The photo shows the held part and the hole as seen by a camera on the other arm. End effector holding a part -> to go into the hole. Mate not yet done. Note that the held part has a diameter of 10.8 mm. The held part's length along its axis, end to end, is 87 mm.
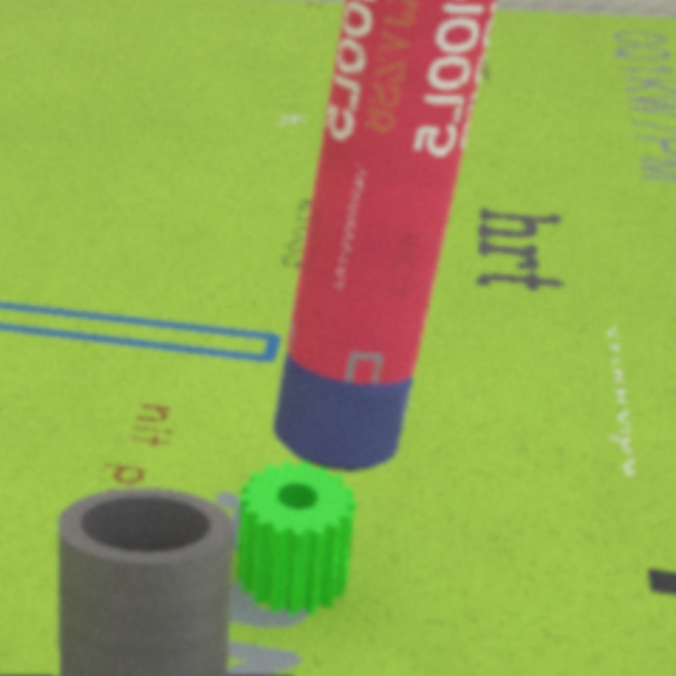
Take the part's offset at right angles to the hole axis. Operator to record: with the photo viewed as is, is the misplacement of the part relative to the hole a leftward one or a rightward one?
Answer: Rightward
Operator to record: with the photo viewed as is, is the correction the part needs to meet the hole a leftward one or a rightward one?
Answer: Leftward
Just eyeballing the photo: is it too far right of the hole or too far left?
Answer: It's too far right.
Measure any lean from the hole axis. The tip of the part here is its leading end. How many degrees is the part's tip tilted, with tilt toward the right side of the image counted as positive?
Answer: -6.0°
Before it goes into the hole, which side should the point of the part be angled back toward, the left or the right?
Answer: It should be angled back toward the right.
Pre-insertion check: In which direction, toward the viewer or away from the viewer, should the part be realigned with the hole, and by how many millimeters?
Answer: Away from the viewer, 4 mm
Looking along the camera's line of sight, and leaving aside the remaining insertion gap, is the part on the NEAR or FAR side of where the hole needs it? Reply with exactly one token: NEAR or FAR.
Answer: NEAR
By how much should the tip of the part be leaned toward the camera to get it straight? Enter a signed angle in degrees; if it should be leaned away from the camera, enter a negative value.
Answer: 6.3°
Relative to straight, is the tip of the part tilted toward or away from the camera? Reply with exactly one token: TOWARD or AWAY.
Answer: AWAY
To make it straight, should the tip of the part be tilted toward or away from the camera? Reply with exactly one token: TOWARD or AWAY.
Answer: TOWARD
